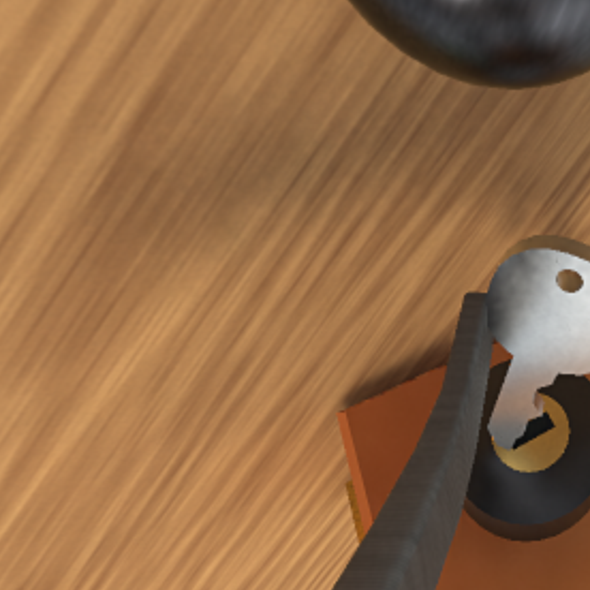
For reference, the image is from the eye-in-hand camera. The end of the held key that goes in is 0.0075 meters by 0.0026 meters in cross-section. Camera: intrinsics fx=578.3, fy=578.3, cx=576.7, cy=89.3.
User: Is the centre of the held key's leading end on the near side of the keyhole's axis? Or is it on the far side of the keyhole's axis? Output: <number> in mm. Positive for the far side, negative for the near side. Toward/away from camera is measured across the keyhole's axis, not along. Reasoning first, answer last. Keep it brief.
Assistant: Tip at [505, 441], keyhole at [530, 430]
Gap along the axis ≈ 1.3 mm
Pushed straight in, it lands at [505, 445]
Its miss has a component of 13.7 px to the near side
Scale that way ≈ 5.98 px/mm
Offset = 13.7 / 5.98 = 2.3 mm
Answer: -2.3
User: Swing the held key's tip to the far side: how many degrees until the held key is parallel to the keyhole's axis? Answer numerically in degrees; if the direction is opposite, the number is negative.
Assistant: 7
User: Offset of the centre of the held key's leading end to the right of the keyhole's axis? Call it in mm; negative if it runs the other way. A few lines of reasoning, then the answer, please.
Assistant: Tip at [505, 441], keyhole at [530, 430]
Gap along the axis ≈ 1.3 mm
Pushed straight in, it lands at [505, 445]
Its miss has a component of 24.7 px left
Scale that way ≈ 5.84 px/mm
Offset = 24.7 / 5.84 = 4.2 mm
Answer: -4.2
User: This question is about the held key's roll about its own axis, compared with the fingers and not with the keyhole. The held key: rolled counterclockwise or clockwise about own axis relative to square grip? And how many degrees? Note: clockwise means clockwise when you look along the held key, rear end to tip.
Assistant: clockwise, 10 degrees
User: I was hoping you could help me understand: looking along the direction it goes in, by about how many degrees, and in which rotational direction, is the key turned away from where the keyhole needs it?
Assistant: 42° clockwise
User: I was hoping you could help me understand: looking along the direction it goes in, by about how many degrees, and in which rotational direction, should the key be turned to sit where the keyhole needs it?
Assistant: 42° counterclockwise
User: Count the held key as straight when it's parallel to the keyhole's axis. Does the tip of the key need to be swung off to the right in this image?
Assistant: Yes.
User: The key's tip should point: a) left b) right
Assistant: b
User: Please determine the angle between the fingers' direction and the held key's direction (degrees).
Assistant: 93 degrees
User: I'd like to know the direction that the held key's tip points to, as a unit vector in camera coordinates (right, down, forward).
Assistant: [-0.30, 0.88, 0.37]
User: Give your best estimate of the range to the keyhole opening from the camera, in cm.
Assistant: 11.7 cm
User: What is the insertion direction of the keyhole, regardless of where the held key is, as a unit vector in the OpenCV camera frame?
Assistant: [-0.06, 0.86, 0.51]
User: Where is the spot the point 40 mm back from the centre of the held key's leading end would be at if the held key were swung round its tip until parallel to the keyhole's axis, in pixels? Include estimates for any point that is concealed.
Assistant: [504, 278]
